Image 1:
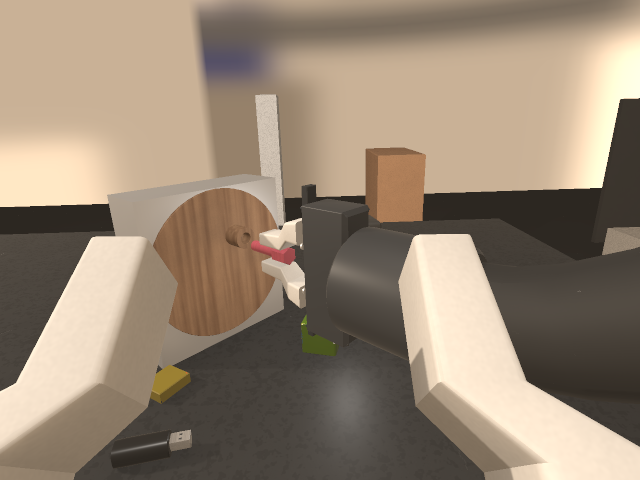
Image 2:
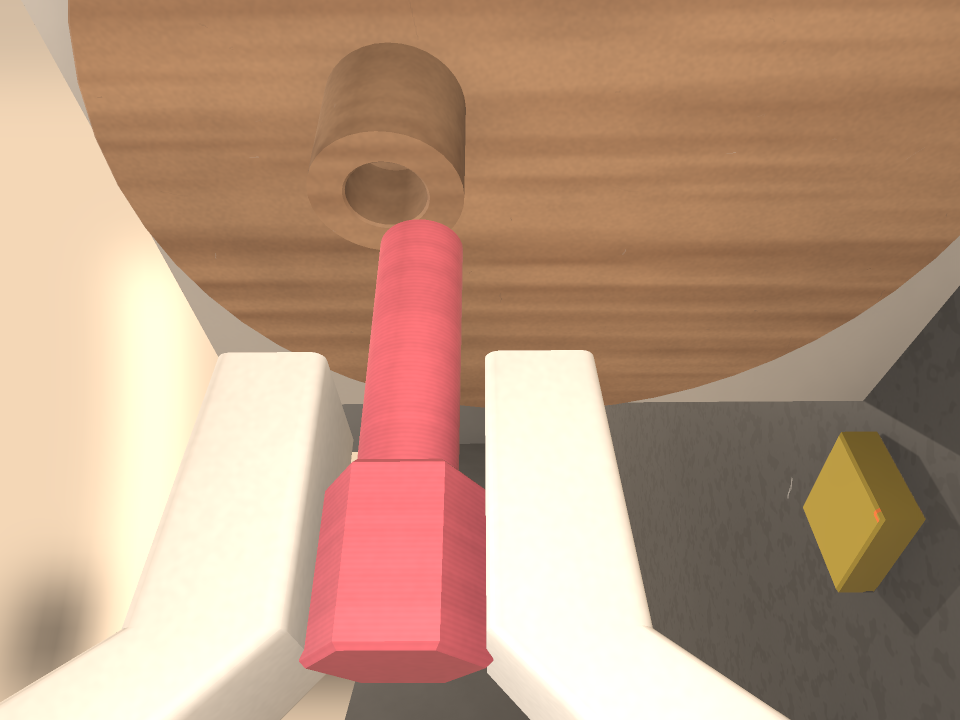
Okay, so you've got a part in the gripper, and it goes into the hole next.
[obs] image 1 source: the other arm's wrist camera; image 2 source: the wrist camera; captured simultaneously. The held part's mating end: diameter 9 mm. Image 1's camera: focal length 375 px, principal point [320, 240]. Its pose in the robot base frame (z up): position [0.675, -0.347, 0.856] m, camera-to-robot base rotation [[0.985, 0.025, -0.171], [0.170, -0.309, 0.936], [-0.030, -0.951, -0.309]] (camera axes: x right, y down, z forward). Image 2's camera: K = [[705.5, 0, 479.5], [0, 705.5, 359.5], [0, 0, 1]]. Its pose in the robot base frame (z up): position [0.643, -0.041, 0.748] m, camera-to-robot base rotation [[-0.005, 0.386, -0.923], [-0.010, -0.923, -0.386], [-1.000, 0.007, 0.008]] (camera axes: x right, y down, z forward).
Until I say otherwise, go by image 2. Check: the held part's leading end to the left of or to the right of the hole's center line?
right
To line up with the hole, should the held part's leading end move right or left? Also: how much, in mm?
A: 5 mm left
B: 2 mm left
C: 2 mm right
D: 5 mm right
A
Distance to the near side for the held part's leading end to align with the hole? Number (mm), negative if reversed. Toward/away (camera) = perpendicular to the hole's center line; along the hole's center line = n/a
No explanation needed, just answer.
-2
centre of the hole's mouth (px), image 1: [245, 238]
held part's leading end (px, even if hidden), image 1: [254, 245]
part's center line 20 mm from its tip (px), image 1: [269, 250]
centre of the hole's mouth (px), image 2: [386, 196]
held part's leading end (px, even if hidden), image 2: [422, 242]
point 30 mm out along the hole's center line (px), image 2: [362, 413]
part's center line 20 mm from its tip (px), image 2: [412, 396]
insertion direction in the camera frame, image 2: [0.00, -0.82, 0.57]
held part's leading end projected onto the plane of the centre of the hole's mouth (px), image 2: [425, 186]
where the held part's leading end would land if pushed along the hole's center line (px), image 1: [247, 243]
